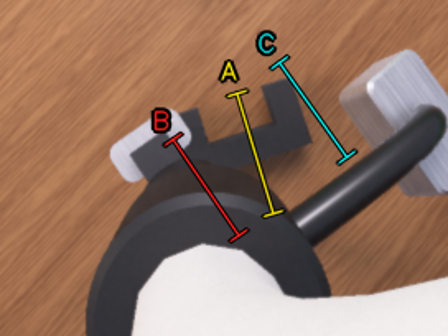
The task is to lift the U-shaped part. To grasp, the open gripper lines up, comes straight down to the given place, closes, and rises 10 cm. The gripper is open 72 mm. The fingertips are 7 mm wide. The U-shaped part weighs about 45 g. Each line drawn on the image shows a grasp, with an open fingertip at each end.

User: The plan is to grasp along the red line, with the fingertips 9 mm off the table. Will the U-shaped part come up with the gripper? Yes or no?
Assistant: No
